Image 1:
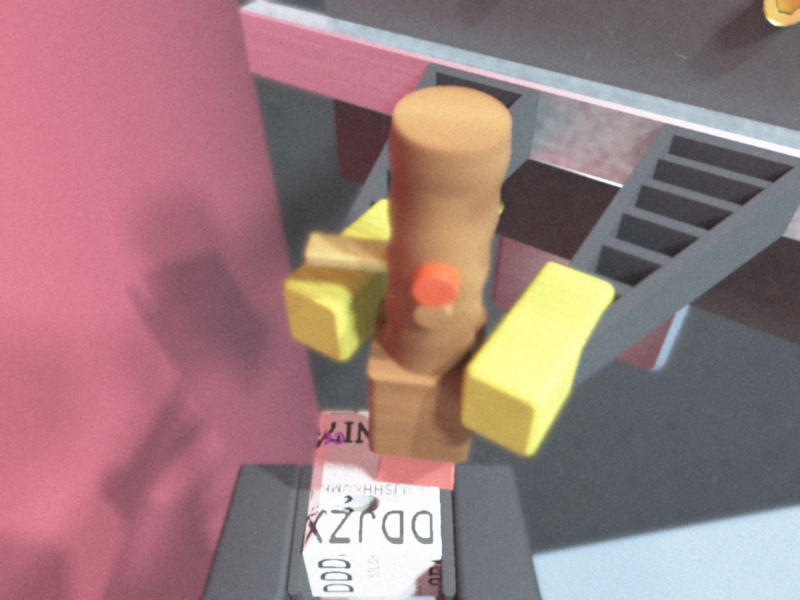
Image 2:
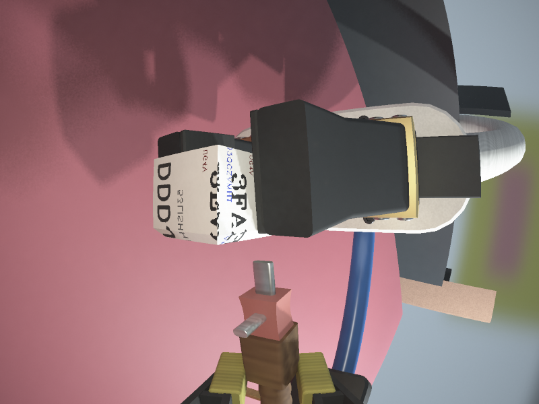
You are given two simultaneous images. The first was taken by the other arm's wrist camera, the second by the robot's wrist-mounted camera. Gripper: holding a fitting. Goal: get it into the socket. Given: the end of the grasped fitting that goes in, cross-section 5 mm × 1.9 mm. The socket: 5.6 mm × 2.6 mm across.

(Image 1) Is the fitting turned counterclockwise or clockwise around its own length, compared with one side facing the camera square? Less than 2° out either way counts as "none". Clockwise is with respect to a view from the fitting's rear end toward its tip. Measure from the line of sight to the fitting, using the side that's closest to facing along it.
none
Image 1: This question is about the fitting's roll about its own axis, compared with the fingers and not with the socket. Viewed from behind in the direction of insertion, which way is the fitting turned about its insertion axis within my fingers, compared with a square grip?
Anticlockwise
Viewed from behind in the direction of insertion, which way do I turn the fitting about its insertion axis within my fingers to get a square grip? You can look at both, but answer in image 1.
Clockwise
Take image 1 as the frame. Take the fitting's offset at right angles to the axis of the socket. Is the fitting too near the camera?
Yes
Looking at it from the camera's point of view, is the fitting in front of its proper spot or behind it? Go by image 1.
front
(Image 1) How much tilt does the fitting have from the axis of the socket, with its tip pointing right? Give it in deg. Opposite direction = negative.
-2
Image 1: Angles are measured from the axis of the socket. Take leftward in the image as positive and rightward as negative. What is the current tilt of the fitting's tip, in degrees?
2°
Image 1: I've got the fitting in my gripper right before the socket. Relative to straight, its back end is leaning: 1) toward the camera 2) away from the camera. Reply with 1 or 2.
1
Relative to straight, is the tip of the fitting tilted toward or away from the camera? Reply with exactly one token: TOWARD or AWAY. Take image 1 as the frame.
AWAY
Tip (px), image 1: (414, 483)
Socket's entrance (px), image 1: (359, 502)
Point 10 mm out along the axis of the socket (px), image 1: (355, 463)
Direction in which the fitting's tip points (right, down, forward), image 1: [-0.03, 0.67, 0.74]
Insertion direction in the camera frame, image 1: [0.01, 0.73, 0.68]
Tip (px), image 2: (262, 261)
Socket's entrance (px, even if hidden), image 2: (234, 233)
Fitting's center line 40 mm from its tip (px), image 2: (275, 396)
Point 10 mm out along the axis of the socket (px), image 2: (235, 274)
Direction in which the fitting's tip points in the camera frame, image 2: [-0.08, -1.00, -0.05]
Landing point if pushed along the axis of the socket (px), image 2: (262, 235)
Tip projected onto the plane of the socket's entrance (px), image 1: (413, 505)
